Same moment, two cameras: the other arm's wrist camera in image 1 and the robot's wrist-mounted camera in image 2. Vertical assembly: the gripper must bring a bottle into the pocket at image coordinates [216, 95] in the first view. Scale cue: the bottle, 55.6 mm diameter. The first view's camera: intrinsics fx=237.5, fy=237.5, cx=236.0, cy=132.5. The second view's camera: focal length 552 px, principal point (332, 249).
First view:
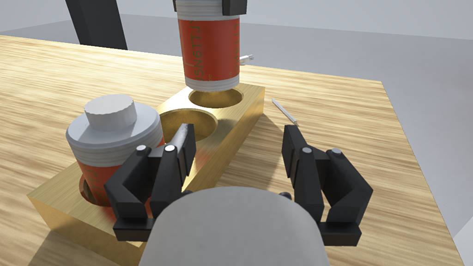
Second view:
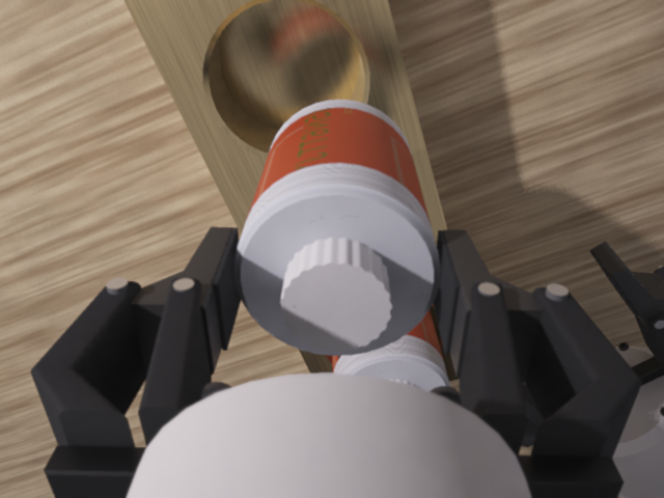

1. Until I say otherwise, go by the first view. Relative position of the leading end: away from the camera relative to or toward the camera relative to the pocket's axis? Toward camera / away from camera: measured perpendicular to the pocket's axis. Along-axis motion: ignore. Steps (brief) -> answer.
The first view: leading end at (212, 83), pocket at (216, 95)
The second view: leading end at (340, 169), pocket at (286, 85)
Let g be the gap along the axis, d the offset away from the first view's camera, and s the offset to the right in the first view
s ≈ -3.3 mm
In the first view it looks 12.6 mm out along the axis: 0.91 g + 0.42 d = 12.6
In the second view it looks 25.0 mm across the axis (right is positive): -0.84 d + 0.54 s = 25.0
Solving: g = 28.6 mm, d = -31.9 mm
=> toward
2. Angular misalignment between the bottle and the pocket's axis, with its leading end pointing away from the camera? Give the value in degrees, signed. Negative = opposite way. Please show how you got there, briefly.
If it were straight, the bottle would be seen about 68° from end-on
It's seen about 71° from end-on
Its rear end leans 71 - 68 = 3° away from the camera, so its leading end points toward the camera
=> -3
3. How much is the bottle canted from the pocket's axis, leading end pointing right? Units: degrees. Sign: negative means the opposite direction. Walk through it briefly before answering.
Leading end at (212, 83)
50 mm back along its center line: (209, 31)
If it were straight, that would be at (210, 31)
The difference has a component of 0.8 px left
At about 1.09 px/mm, that's 0.8 / 1.09 = 0.7 mm
Its rear end leans asin(0.7 / 50) = 1° that way, so its leading end points right
=> 1
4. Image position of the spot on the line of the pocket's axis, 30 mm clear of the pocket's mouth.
(215, 71)
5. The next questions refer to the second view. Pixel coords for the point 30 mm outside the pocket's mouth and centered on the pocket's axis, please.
(283, 109)
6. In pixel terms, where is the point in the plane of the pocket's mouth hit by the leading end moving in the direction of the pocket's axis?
(337, 141)
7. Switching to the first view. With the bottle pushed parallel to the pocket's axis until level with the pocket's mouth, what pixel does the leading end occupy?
(213, 107)
